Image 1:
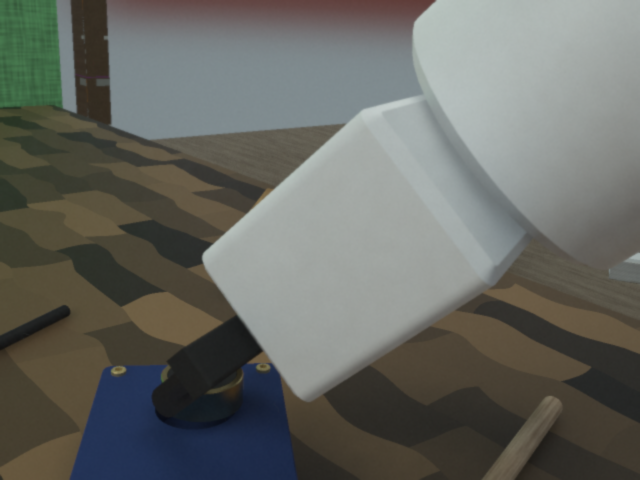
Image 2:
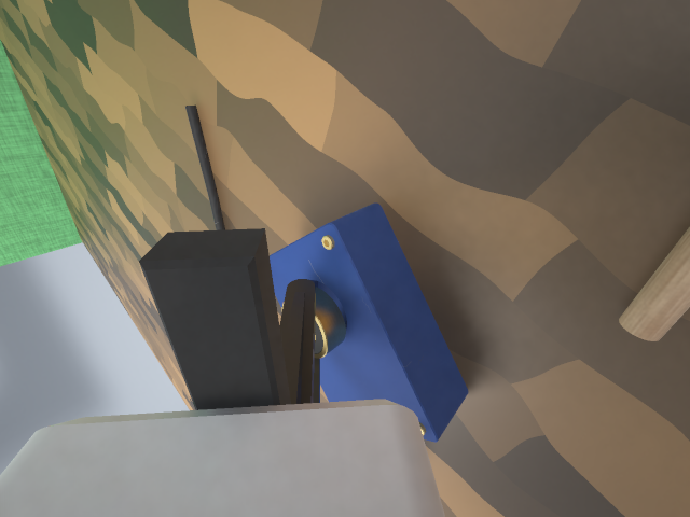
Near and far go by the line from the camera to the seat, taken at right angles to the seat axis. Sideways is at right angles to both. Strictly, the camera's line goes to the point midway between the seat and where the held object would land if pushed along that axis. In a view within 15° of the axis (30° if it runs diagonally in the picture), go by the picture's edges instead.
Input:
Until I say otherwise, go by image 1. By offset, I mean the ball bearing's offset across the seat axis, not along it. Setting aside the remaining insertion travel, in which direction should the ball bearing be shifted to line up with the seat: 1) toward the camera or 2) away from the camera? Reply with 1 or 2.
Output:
2

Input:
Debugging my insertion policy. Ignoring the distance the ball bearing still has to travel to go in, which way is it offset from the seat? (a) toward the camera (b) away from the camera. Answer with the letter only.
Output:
a

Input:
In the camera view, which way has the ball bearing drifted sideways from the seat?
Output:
To the right

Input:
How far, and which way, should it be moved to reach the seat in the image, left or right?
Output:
1.9 mm left

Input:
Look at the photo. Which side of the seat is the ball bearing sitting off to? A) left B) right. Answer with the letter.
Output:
B
